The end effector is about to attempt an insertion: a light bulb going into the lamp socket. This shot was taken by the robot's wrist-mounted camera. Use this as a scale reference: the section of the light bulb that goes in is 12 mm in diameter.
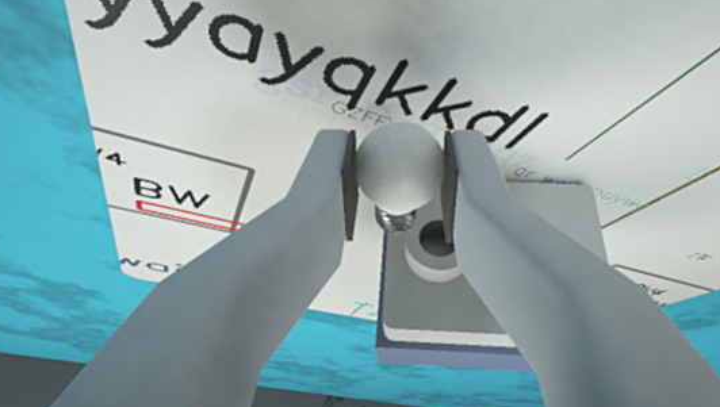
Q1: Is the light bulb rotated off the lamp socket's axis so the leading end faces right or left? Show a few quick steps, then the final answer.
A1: Leading end at (395, 216)
30 mm back along its center line: (400, 155)
If it were straight, that would be at (393, 156)
The difference has a component of 7.2 px right
At about 4.27 px/mm, that's 7.2 / 4.27 = 1.7 mm
Its rear end leans asin(1.7 / 30) = 3° that way, so its leading end points left
Answer: left

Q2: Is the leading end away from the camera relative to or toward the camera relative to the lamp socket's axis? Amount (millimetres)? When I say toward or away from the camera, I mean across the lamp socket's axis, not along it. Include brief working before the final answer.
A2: Leading end at (395, 216), lamp socket at (439, 237)
Gap along the axis ≈ 9.8 mm
Pushed straight in, it lands at (395, 231)
Its miss has a component of 3.8 px away from the camera
Scale that way ≈ 2.96 px/mm
Offset = 3.8 / 2.96 = 1.3 mm
Answer: away, 1.3 mm

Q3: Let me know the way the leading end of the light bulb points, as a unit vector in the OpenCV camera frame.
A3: [-0.04, 0.53, 0.85]
